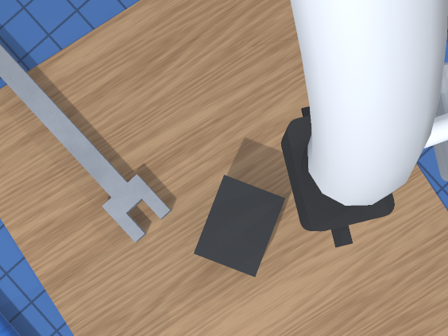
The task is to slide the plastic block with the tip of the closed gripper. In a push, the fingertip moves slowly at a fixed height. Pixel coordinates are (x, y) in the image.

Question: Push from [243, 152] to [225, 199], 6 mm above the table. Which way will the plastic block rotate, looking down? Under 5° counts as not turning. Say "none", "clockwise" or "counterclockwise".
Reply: counterclockwise
